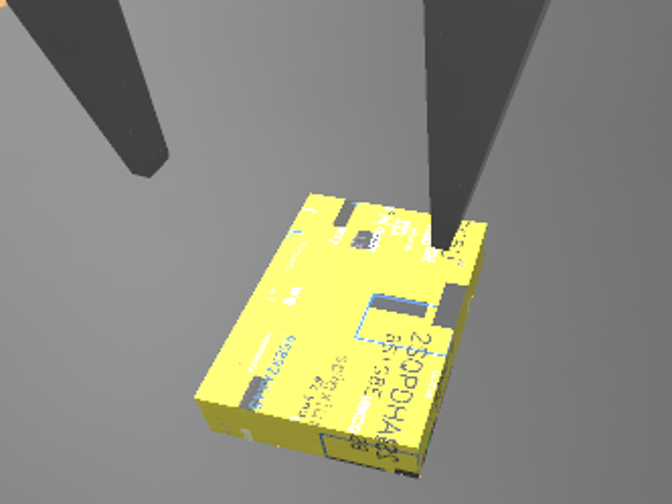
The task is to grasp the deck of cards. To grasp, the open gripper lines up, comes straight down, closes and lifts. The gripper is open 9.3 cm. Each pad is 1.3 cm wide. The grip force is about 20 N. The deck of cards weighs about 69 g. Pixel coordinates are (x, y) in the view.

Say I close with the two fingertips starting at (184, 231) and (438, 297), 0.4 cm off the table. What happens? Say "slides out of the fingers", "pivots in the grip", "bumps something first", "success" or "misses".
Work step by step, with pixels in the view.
Way in: a finger hits the deck of cards at (443, 258).
Answer: bumps something first
